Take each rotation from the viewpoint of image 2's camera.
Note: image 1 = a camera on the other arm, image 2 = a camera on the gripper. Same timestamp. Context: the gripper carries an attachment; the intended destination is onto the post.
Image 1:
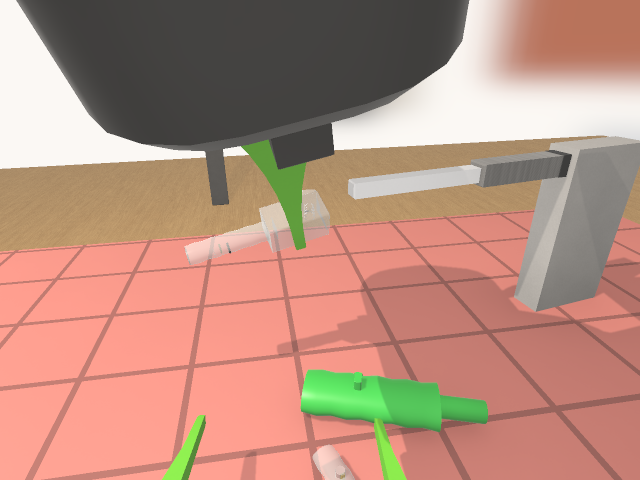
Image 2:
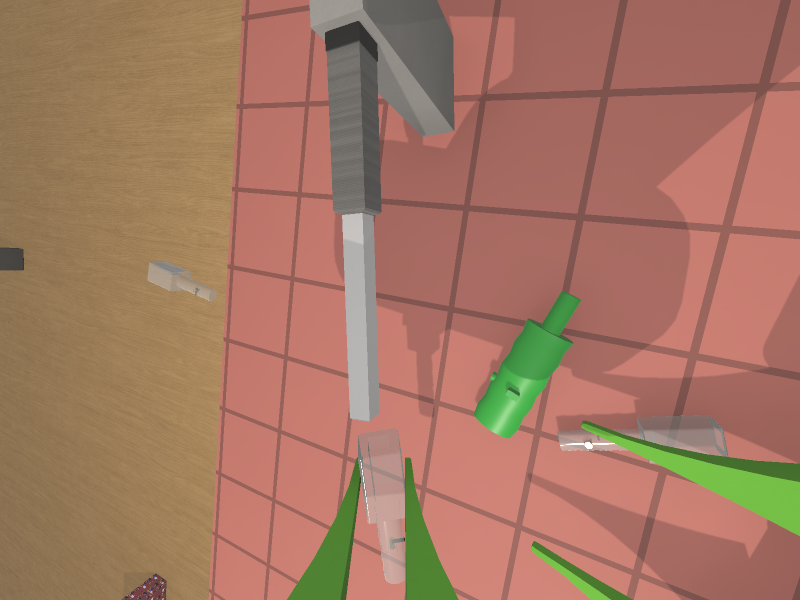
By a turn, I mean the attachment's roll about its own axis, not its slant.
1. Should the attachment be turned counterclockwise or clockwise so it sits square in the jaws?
Clockwise
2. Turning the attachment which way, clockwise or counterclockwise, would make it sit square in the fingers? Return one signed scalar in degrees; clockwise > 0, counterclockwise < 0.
6
